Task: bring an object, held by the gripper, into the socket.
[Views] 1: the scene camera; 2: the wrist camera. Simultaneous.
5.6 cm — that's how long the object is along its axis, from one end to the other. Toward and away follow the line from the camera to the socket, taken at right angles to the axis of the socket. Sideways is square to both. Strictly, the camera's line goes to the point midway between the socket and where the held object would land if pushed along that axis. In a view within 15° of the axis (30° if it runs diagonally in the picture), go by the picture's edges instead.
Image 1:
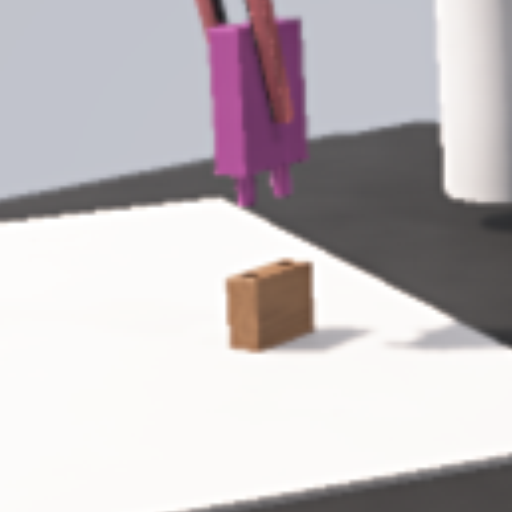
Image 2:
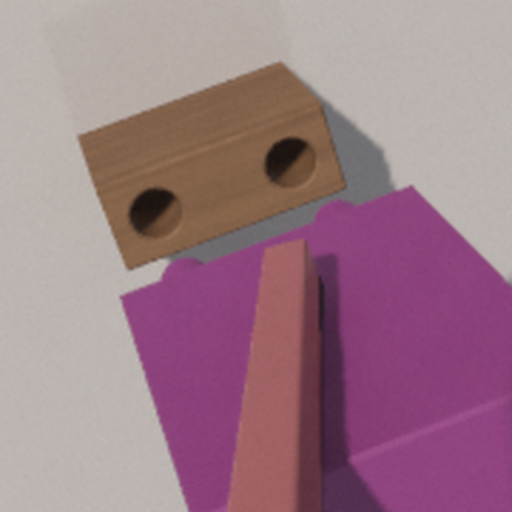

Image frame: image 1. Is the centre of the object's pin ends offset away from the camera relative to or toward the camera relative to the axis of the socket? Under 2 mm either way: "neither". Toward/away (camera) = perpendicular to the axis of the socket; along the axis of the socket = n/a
neither
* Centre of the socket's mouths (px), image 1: [269, 268]
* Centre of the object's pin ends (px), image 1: [265, 200]
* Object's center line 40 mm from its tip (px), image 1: [258, 74]
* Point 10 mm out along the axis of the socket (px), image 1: [267, 238]
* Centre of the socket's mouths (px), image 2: [224, 189]
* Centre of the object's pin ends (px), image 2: [261, 250]
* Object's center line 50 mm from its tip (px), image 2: [390, 466]
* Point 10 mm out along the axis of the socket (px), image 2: [239, 215]
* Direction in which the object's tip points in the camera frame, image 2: [-0.23, -0.39, 0.89]
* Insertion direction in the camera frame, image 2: [-0.23, -0.39, 0.89]
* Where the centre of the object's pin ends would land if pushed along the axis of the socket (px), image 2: [224, 189]
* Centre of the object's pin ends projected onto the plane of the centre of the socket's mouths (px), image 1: [269, 268]

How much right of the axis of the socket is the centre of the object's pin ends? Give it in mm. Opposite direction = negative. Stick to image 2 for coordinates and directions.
0.0
